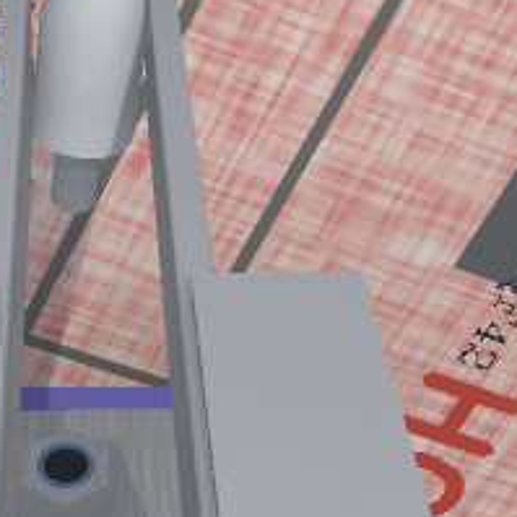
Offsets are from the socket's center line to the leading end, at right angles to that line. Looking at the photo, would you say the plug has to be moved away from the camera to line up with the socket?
No
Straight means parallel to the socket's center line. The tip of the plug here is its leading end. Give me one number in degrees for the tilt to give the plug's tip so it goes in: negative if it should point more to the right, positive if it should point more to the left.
-7°
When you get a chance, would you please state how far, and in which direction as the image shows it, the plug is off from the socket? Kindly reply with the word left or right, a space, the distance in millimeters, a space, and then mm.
right 1.8 mm
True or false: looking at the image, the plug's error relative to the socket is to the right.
True
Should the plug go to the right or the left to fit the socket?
It should go to the left.
